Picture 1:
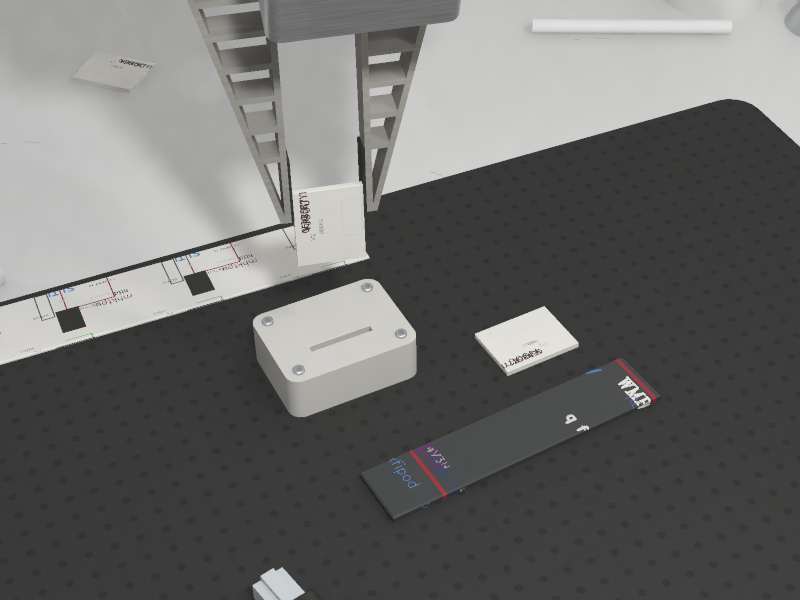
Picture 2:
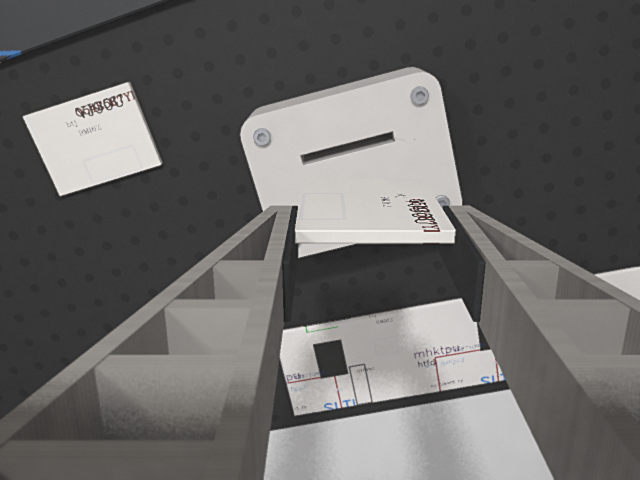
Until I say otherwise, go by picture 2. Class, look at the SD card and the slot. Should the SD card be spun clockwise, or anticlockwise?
anticlockwise
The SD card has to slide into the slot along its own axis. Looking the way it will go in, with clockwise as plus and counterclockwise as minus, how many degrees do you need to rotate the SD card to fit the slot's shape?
-14.6°
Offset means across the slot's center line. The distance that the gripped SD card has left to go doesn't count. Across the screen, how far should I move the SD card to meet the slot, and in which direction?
1.7 mm to the left
